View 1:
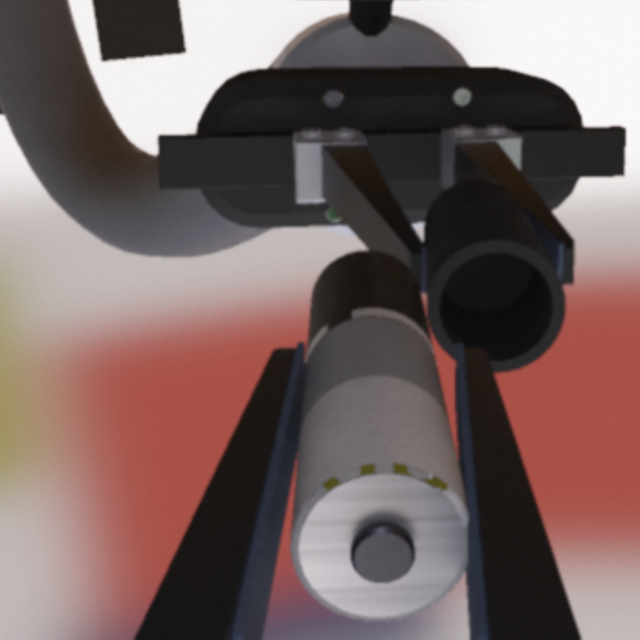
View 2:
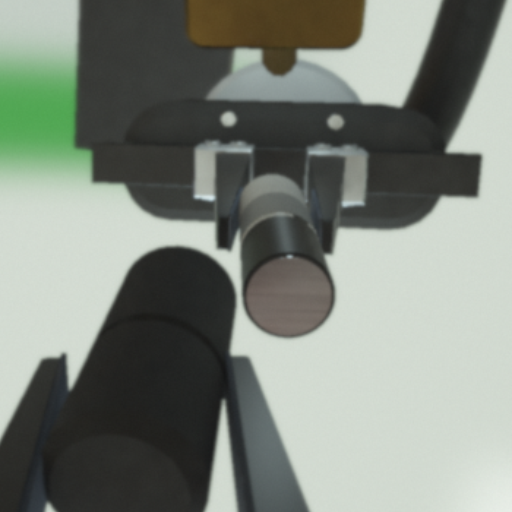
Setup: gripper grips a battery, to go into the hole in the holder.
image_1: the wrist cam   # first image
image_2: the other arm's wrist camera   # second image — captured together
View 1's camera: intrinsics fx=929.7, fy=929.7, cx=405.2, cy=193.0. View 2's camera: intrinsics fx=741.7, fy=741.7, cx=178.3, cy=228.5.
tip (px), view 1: [366, 301]
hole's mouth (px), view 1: [496, 307]
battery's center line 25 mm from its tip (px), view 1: [372, 393]
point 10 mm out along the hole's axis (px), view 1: [503, 334]
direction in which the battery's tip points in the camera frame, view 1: [-0.06, -0.27, 0.96]
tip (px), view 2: [288, 297]
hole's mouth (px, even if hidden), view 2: [178, 299]
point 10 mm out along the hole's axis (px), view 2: [187, 271]
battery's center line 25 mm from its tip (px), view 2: [278, 243]
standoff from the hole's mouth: 1 mm
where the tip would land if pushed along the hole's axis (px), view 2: [288, 299]
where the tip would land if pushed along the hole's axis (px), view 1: [366, 299]
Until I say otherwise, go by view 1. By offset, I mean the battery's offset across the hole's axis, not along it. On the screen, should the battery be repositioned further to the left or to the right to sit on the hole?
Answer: It should be repositioned further to the right.
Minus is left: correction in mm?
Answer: 17 mm
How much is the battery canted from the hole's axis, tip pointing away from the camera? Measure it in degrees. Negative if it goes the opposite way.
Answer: -4
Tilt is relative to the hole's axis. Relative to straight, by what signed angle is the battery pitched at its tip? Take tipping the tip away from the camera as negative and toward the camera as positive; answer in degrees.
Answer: +4°
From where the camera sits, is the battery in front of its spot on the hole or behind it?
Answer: in front
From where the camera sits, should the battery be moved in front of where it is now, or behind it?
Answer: behind
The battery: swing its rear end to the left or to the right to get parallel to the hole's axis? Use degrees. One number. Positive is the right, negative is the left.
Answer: -4
